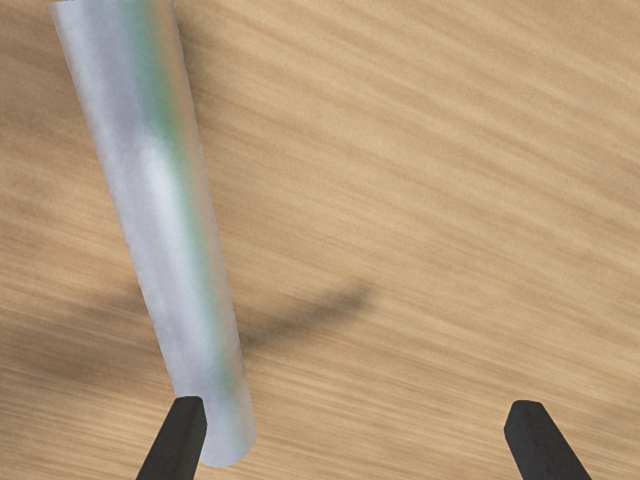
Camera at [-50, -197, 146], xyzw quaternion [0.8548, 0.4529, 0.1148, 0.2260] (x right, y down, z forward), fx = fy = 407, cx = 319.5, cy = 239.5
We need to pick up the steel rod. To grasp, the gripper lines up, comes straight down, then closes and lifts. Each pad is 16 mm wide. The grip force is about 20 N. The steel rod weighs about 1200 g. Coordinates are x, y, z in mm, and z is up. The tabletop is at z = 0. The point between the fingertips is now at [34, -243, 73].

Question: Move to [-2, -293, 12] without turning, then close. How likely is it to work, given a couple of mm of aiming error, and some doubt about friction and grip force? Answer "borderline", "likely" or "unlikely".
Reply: likely

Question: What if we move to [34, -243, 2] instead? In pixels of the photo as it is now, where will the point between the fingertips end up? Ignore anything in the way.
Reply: [344, 268]

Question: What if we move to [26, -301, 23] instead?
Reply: [218, 350]
